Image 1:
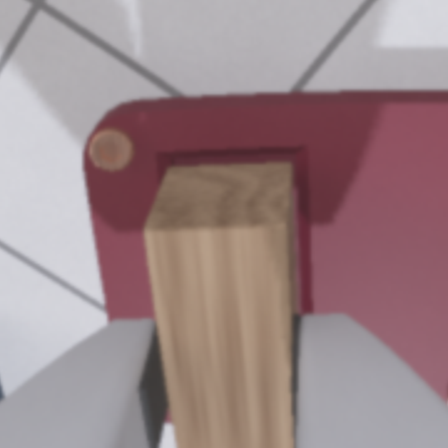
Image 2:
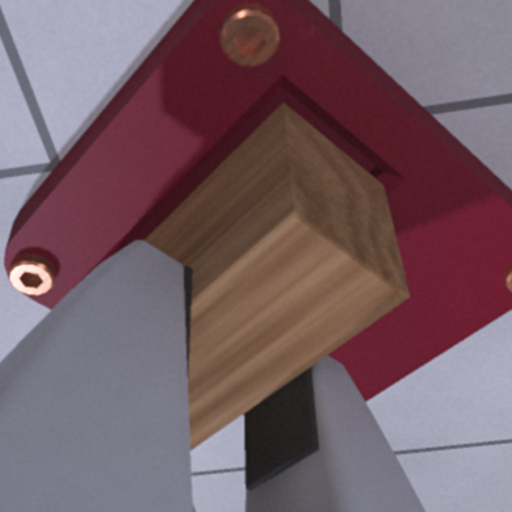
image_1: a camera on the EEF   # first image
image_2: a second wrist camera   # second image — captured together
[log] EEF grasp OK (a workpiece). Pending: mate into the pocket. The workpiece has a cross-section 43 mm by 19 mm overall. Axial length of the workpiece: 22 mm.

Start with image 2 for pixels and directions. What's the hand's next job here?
It's lined up and straight, so slide it straight in.
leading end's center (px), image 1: (239, 285)
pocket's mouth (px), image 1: (241, 283)
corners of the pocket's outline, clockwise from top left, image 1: (168, 163), (295, 158), (304, 388), (196, 390)
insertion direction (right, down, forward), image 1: [0.00, -0.58, 0.82]
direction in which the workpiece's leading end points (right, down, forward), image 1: [0.01, -0.58, 0.81]
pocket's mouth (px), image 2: (227, 238)
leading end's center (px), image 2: (227, 241)
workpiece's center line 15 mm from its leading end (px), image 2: (228, 315)
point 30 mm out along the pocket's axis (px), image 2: (230, 398)
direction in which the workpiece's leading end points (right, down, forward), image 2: [-0.01, -0.74, 0.67]
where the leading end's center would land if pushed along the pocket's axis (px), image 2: (227, 237)
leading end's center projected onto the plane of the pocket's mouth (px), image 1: (239, 282)
